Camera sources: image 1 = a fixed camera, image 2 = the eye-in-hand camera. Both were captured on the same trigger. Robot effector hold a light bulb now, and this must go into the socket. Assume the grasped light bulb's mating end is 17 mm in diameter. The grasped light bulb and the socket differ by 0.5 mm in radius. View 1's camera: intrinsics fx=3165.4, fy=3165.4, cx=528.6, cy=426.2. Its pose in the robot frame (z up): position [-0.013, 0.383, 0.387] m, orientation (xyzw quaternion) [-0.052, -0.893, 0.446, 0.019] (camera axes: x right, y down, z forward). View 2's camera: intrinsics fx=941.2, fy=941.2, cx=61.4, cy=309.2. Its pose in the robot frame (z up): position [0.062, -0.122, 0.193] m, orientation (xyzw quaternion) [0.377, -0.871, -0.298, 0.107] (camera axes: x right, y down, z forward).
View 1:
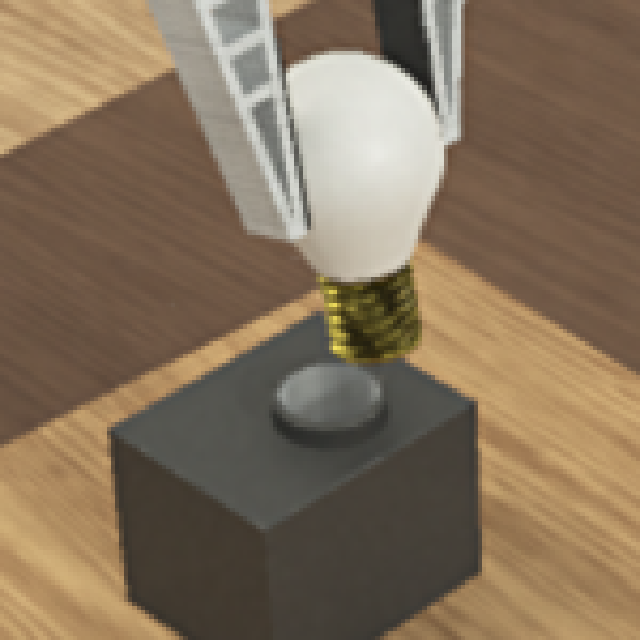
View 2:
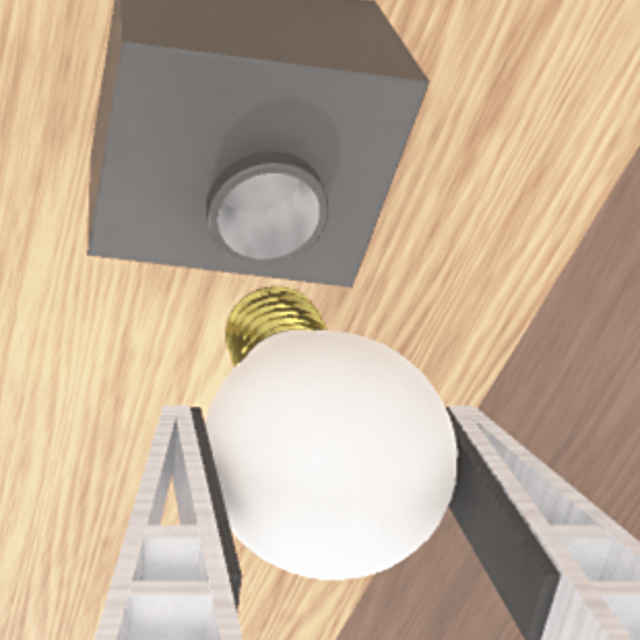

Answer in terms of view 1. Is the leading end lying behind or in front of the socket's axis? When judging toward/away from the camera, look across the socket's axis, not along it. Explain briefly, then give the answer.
View 1: leading end at x=378, y=344, socket at x=329, y=393
View 2: leading end at x=271, y=327, socket at x=268, y=217
Let g be the gap along the axis, d the offset away from view 1's camera, and s the offset to the right in view 1
s ≈ 9.2 mm
In view 1 it looks 8.1 mm out along the axis: 0.81 g + 0.59 d - 0.01 s = 8.1
In view 2 it looks -4.2 mm across the axis (right is positive): 0.92 d + 0.38 s = -4.2
Solving: g = 16.2 mm, d = -8.4 mm
Answer: In front
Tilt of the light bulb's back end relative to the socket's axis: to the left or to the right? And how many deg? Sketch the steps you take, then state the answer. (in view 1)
Leading end at x=378, y=344
50 mm back along its center line: x=333, y=84
If it were straight, that would be at x=365, y=101
The difference has a component of 31.2 px to the left
At about 5.93 px/mm, that's 31.2 / 5.93 = 5.3 mm
Its back end leans asin(5.3 / 50) = 6° that way, so its leading end points to the right
Answer: 6° left
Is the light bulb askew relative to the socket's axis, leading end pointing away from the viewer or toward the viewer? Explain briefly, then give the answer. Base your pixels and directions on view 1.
Leading end at x=378, y=344
50 mm back along its center line: x=333, y=84
If it were straight, that would be at x=365, y=101
The difference has a component of 22.2 px away from the viewer
At about 3.05 px/mm, that's 22.2 / 3.05 = 7.3 mm
Its back end leans asin(7.3 / 50) = 8° that way, so its leading end points toward the viewer
Answer: Toward
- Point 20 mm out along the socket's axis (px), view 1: x=323, y=302
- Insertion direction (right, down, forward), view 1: [0.01, 0.80, 0.60]
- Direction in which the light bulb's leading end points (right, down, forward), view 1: [0.13, 0.87, 0.48]
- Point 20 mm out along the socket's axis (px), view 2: x=285, y=281
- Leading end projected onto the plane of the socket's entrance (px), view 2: x=259, y=274
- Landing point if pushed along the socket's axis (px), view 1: x=381, y=417
